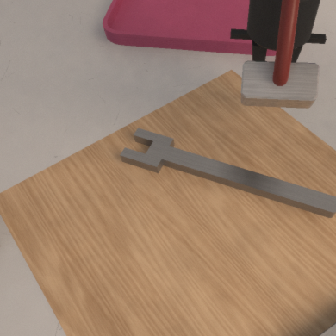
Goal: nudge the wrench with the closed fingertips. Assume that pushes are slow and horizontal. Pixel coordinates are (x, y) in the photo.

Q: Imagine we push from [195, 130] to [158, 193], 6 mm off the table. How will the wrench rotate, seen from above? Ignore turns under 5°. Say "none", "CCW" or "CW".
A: CCW
